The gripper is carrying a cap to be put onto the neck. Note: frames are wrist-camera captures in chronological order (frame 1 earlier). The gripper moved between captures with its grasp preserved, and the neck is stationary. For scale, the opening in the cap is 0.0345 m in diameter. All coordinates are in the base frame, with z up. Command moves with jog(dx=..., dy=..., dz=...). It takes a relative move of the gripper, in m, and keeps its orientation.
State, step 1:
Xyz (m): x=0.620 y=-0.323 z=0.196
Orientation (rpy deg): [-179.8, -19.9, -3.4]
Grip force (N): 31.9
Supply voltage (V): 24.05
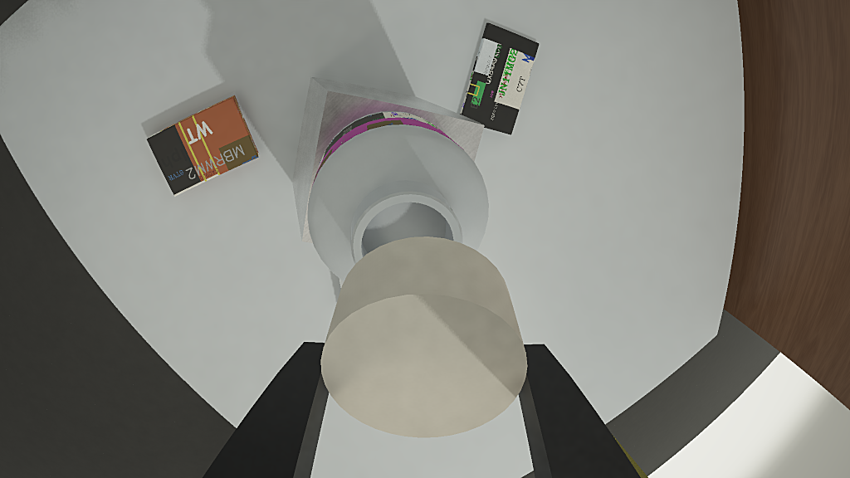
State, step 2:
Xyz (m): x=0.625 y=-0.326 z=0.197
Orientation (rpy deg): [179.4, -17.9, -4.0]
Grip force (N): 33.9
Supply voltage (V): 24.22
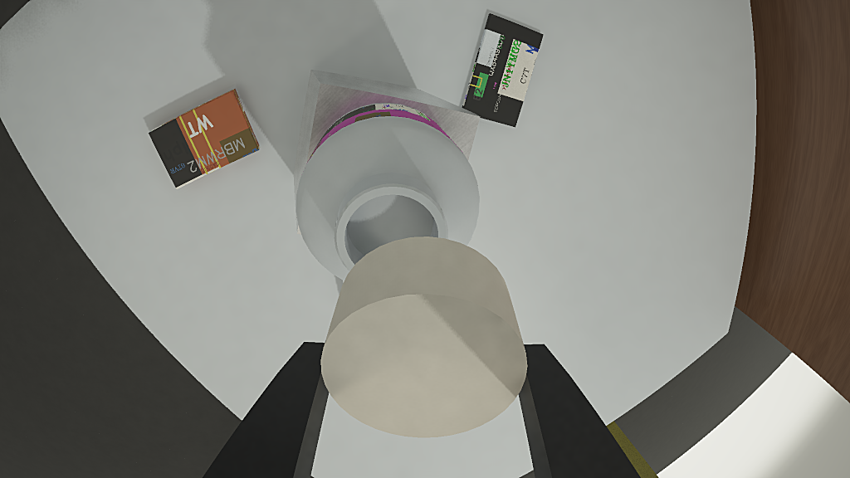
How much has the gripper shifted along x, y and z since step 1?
x=0.005 y=-0.003 z=0.001
